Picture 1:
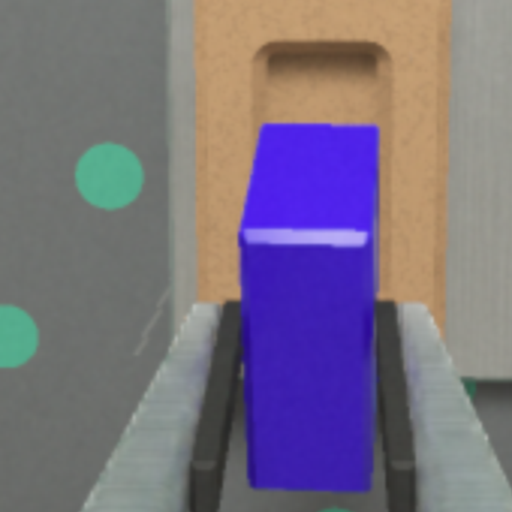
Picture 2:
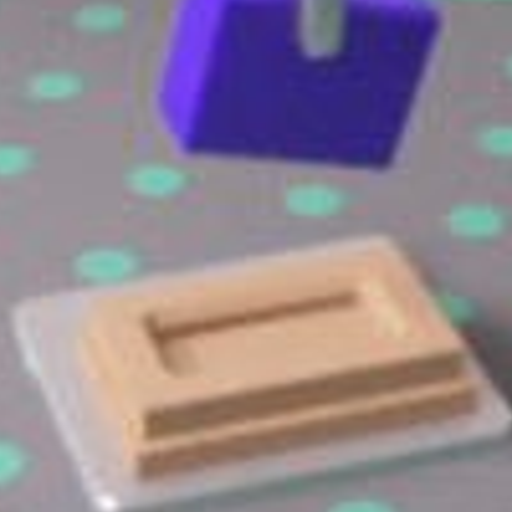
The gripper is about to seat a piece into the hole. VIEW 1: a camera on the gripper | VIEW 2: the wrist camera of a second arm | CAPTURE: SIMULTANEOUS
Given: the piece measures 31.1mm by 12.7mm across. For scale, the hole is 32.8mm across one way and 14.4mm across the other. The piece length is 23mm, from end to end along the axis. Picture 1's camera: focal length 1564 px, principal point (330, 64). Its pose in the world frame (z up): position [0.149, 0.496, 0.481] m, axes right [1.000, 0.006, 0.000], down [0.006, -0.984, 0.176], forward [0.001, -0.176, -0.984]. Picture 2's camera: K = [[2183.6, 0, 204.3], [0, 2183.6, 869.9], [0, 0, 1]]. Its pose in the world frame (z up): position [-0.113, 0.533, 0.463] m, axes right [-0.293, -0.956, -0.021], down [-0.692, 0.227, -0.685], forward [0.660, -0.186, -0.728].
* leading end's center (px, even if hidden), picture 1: (321, 244)
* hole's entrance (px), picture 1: (321, 181)
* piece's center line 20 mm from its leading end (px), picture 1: (309, 352)
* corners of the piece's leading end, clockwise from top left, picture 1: (268, 125), (372, 127), (371, 355), (275, 352)
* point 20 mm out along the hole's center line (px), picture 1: (320, 224)
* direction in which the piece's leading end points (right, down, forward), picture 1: [0.06, -0.43, 0.90]
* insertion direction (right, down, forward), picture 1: [0.00, -0.18, 0.98]
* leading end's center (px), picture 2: (273, 142)
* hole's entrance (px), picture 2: (273, 323)
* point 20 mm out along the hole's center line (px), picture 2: (273, 198)
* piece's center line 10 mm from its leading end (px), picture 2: (293, 73)
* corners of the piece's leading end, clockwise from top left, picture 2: (160, 111), (356, 129), (384, 172), (184, 155)
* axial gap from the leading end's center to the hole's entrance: 28.3 mm
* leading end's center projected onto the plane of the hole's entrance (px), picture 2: (272, 322)
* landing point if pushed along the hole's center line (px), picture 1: (323, 180)
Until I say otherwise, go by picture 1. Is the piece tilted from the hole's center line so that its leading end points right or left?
right
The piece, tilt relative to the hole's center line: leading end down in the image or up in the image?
up
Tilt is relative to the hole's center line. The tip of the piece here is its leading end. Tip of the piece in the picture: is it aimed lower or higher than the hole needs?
higher
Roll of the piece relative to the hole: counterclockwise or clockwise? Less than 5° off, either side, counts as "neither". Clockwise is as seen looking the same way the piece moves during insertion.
neither
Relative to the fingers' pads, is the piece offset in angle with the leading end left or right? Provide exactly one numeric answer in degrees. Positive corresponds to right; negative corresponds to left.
3
